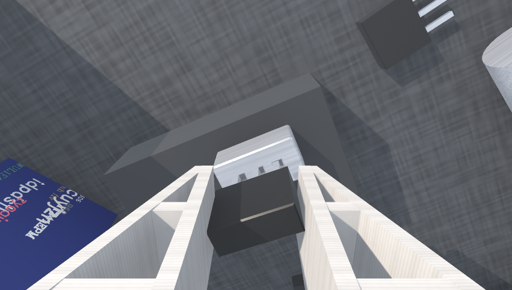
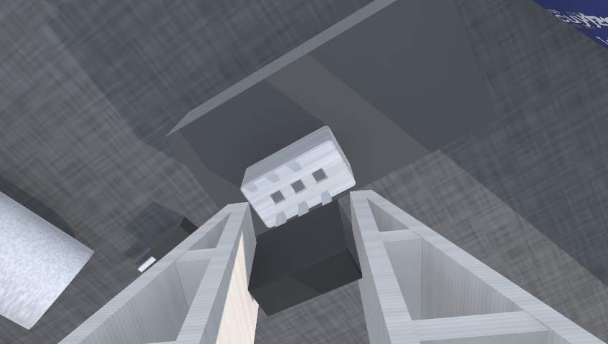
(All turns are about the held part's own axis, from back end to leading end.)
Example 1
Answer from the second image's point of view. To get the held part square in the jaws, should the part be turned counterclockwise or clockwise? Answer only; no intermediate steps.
Clockwise
